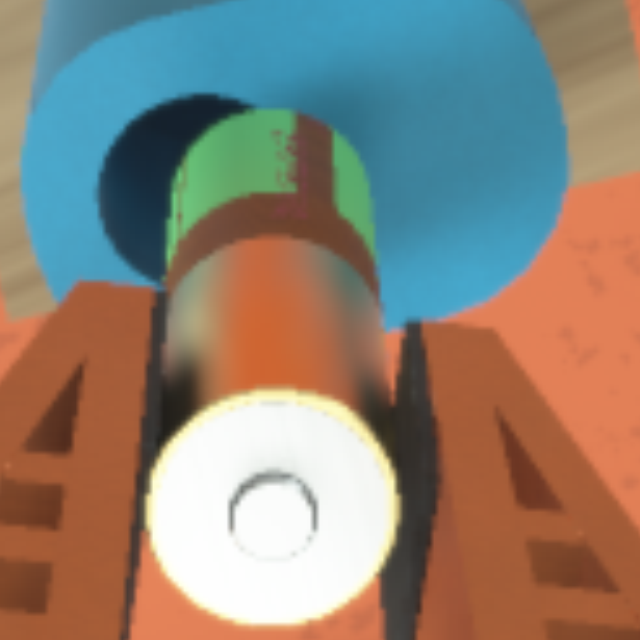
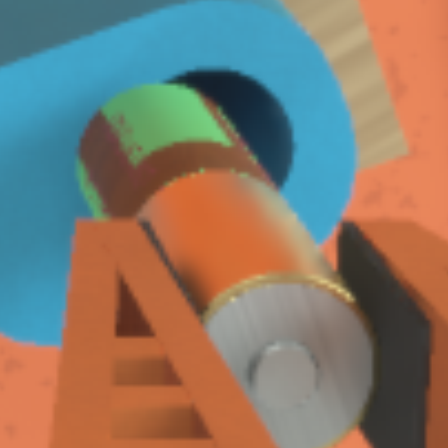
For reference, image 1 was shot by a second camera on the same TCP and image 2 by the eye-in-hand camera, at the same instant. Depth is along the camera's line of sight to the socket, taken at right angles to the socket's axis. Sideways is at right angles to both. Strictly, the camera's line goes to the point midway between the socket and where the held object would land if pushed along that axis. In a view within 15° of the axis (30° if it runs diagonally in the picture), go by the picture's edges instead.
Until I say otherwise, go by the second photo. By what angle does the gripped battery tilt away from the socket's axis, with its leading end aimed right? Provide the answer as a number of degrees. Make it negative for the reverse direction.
-1
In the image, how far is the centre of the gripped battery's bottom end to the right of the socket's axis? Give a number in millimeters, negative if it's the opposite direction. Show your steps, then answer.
Leading end at [155, 159], socket at [209, 149]
Gap along the axis ≈ 1.4 mm
Pushed straight in, it lands at [153, 154]
Its miss has a component of 51.4 px left
Scale that way ≈ 11.23 px/mm
Offset = 51.4 / 11.23 = 4.6 mm
So: -4.6
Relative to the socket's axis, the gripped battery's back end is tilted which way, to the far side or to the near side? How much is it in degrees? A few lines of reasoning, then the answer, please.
Leading end at [155, 159]
50 mm back along its center line: [281, 371]
If it were straight, that would be at [260, 369]
The difference has a component of 11.2 px to the far side
At about 13.47 px/mm, that's 11.2 / 13.47 = 0.8 mm
Its back end leans asin(0.8 / 50) = 1° that way, so its leading end points to the near side
So: far side, 1°
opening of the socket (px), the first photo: [202, 194]
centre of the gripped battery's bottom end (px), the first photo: [271, 202]
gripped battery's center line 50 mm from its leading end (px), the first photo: [273, 511]
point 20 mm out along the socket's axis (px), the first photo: [204, 299]
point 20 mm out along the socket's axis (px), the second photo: [250, 220]
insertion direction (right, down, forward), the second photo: [0.01, -0.22, 0.98]
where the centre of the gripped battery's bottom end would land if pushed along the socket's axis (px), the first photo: [271, 195]
